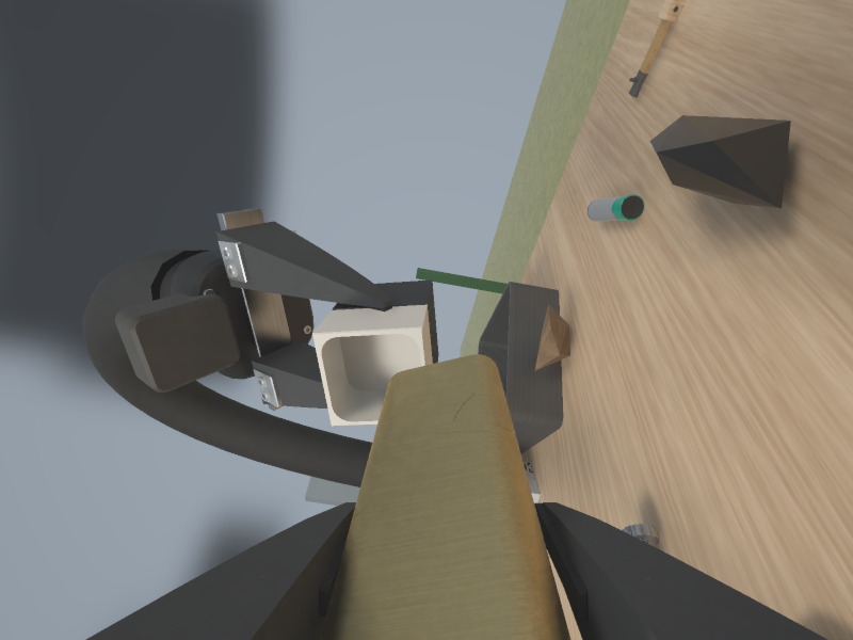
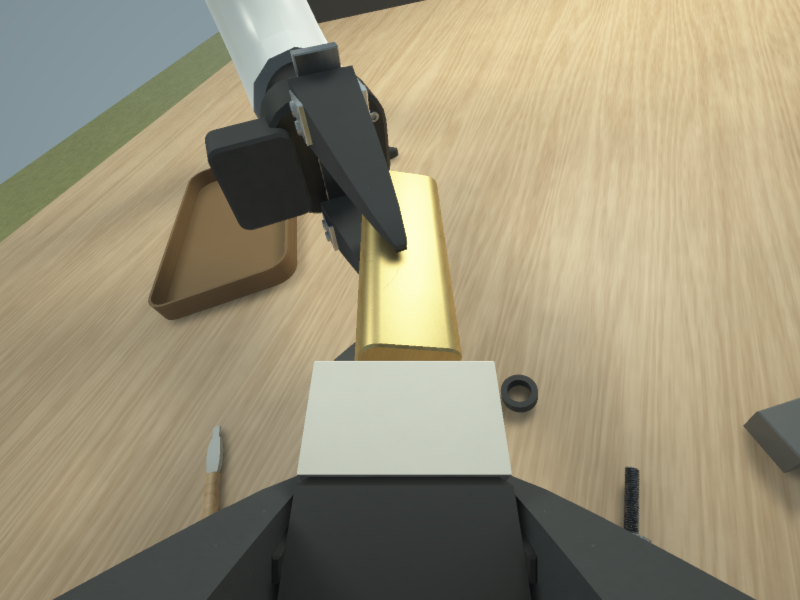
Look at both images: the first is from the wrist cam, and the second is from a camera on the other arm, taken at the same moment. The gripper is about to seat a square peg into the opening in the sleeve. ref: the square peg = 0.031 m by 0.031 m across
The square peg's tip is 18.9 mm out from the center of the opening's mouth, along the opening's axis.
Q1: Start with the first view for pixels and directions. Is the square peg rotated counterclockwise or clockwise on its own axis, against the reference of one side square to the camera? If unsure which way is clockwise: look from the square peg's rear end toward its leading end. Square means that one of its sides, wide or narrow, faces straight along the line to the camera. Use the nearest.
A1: Counterclockwise

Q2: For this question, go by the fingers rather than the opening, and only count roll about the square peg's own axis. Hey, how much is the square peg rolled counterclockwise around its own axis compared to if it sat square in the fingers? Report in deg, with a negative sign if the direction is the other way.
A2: +13

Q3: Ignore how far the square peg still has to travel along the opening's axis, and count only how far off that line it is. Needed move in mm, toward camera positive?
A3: -7 mm

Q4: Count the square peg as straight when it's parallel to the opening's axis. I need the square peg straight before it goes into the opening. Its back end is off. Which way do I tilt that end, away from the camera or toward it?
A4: Away from the camera.

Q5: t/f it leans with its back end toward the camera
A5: true

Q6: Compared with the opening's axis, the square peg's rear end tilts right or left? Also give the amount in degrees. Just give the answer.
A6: Right, 1°

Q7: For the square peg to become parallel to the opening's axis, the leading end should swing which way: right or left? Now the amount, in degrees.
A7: Right, 1°

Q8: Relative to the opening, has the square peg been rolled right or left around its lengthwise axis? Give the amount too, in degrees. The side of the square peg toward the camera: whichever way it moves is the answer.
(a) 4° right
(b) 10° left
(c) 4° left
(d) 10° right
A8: b
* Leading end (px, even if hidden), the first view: (450, 409)
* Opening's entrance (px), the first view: (374, 379)
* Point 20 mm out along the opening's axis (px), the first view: (361, 414)
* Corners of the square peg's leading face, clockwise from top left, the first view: (386, 376), (490, 351), (512, 441), (415, 461)
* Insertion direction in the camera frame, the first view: [0.06, -0.38, 0.92]
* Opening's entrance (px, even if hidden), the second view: (404, 397)
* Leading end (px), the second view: (405, 374)
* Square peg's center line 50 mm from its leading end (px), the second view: (400, 261)
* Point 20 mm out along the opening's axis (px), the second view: (404, 326)
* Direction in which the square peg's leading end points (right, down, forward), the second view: [0.03, 0.78, -0.62]
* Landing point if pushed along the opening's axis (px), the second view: (405, 434)
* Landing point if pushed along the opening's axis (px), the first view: (451, 377)

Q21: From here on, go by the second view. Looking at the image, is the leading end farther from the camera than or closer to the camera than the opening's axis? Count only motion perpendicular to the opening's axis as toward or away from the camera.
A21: Farther

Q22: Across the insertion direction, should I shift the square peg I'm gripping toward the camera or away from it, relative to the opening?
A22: I should shift it toward the camera.
